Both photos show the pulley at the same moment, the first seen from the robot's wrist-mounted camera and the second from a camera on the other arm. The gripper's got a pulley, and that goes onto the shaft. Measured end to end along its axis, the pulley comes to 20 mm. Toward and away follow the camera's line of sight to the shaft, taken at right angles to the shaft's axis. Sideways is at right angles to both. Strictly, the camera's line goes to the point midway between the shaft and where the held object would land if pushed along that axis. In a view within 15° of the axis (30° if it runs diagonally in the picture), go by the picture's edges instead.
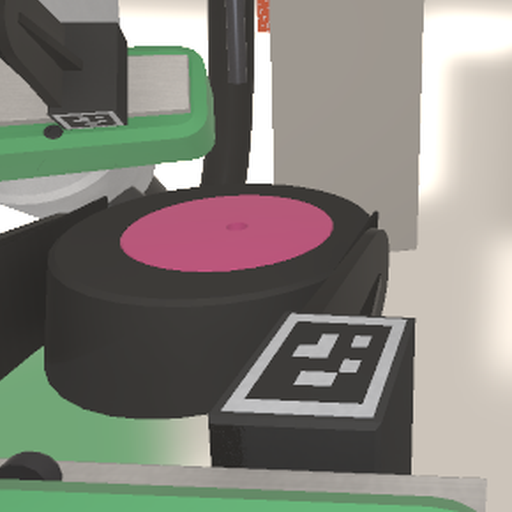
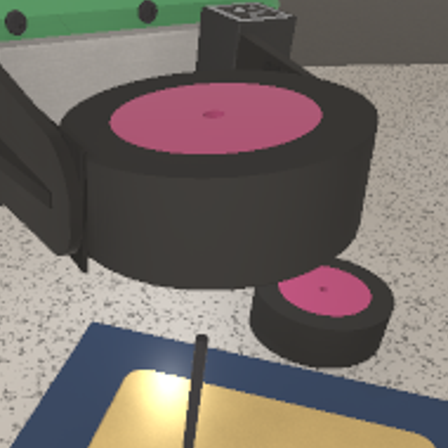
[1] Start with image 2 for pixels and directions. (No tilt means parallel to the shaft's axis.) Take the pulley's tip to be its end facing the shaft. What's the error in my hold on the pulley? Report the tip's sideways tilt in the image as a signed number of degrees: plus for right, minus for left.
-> 6°
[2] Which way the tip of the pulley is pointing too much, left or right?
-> It points too much to the right.
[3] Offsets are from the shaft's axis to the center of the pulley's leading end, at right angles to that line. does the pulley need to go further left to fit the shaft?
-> no
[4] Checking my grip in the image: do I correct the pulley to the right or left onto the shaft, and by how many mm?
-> Right, 1 mm
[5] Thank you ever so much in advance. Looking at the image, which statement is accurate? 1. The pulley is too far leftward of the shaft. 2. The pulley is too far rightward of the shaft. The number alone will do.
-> 1
